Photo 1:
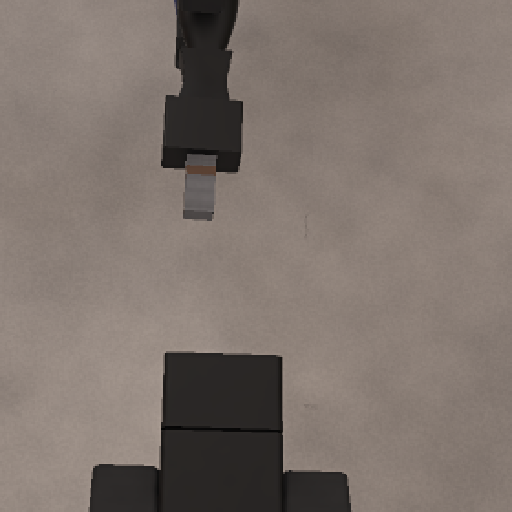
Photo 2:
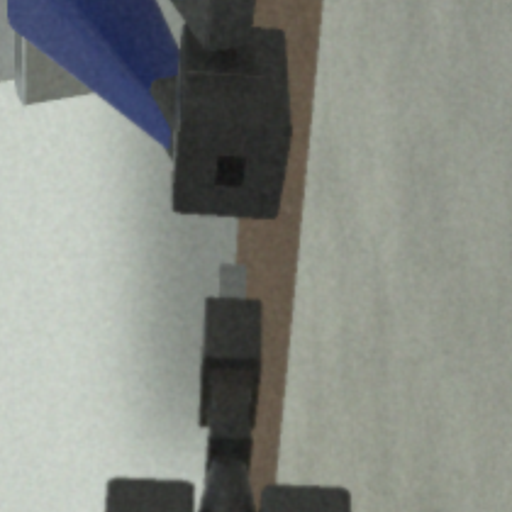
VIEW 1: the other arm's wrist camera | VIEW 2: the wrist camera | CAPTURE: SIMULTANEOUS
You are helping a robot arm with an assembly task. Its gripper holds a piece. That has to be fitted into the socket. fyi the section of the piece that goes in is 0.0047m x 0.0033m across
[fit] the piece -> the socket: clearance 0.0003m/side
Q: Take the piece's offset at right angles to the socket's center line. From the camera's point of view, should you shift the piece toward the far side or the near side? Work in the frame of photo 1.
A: The far side
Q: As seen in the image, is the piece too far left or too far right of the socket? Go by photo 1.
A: Too far left
